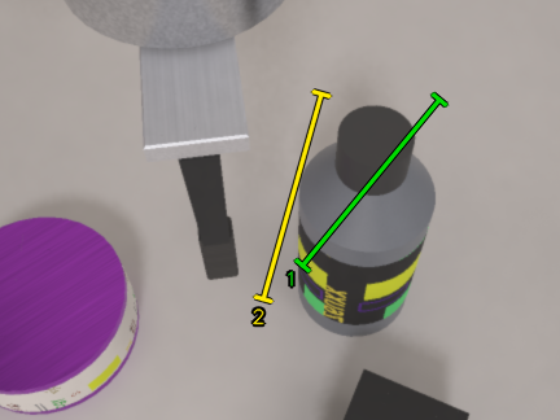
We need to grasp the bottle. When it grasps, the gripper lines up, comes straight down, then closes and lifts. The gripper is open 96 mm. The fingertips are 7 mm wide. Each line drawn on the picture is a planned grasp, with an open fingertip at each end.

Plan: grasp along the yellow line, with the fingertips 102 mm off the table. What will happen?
The fingers miss it, and close on air.
